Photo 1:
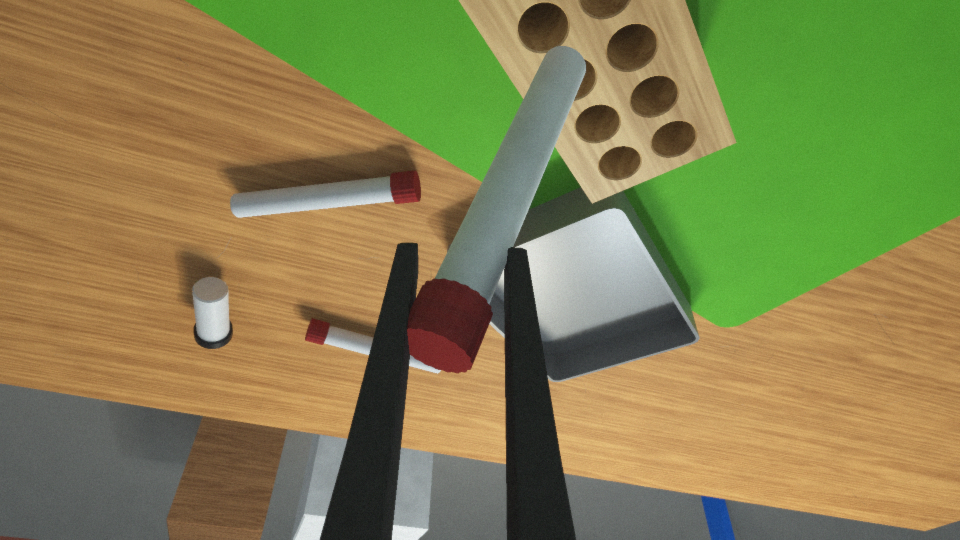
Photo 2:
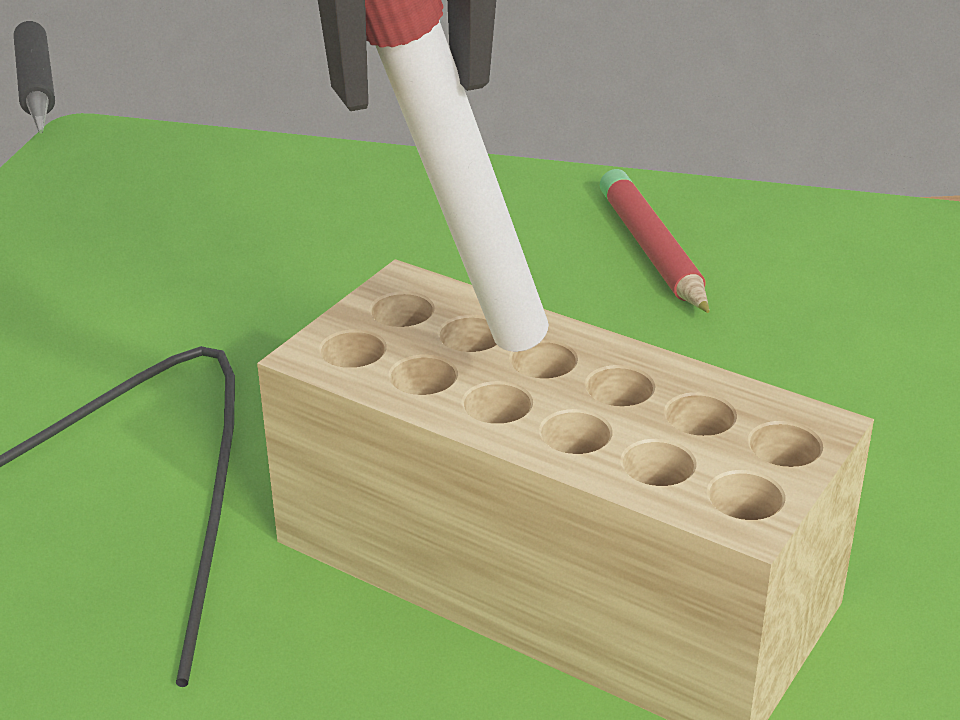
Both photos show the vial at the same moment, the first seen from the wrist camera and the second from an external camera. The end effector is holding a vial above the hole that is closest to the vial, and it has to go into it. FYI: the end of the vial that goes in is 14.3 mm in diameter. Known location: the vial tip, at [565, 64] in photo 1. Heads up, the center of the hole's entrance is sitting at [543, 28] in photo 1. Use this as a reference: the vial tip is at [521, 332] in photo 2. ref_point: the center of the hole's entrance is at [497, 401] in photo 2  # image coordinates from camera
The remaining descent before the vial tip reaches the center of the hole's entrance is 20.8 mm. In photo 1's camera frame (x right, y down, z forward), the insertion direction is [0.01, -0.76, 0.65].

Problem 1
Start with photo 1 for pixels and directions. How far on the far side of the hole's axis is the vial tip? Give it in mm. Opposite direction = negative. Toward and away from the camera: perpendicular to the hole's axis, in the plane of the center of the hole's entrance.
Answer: 3

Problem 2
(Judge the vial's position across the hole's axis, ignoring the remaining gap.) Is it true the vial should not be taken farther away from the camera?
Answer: Yes

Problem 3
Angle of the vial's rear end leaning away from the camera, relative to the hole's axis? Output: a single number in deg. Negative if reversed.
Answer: 0

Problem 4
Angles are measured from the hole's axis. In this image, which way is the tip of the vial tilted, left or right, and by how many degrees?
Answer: Right, 20 degrees

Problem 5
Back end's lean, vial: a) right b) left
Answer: b

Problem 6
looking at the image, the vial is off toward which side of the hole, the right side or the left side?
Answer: the right side

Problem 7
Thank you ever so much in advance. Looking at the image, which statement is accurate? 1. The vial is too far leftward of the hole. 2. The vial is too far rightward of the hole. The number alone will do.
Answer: 2
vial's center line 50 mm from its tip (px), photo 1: [518, 166]
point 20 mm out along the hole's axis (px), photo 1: [546, 58]
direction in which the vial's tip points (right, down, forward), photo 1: [0.34, -0.77, 0.54]
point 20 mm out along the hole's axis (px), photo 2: [497, 337]
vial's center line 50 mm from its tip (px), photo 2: [466, 187]
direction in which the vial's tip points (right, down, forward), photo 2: [0.27, 0.65, 0.71]
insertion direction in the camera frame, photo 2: [0.01, 0.82, 0.57]
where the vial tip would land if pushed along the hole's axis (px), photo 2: [521, 399]
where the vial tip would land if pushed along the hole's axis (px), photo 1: [560, 32]

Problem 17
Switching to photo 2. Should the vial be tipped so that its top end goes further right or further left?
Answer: right

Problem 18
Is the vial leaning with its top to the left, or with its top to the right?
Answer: Top to the left
